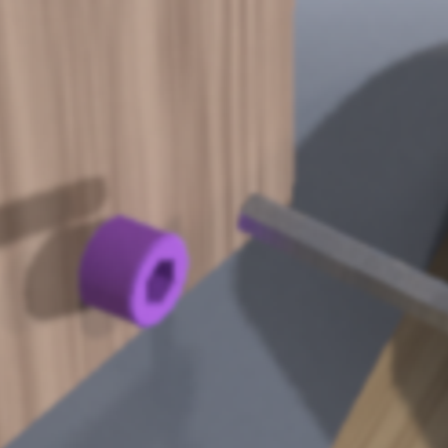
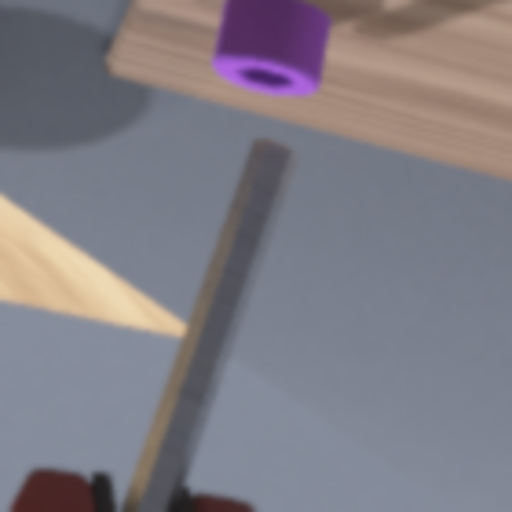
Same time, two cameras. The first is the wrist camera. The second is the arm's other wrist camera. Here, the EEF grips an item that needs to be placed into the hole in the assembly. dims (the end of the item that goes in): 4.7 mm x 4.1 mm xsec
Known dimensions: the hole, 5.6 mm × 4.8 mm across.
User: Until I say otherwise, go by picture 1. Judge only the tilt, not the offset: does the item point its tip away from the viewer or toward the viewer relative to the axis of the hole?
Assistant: Toward

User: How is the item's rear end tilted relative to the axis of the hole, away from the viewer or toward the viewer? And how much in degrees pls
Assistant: 8 degrees away

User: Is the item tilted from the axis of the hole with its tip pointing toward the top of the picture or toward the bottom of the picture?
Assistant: Up

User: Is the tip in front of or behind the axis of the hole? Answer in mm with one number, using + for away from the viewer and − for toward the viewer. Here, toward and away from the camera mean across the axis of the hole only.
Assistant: 6.0
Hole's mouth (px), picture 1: (160, 282)
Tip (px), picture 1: (246, 210)
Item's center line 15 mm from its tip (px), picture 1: (368, 269)
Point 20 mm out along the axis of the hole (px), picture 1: (324, 347)
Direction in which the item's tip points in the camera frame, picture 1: [-0.88, -0.43, 0.19]
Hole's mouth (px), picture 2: (265, 78)
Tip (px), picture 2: (277, 146)
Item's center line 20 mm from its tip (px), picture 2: (207, 343)
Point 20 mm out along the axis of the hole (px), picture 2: (225, 290)
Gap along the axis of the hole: 3.0 mm
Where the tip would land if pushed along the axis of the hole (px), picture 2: (282, 117)
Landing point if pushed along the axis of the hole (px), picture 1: (222, 201)
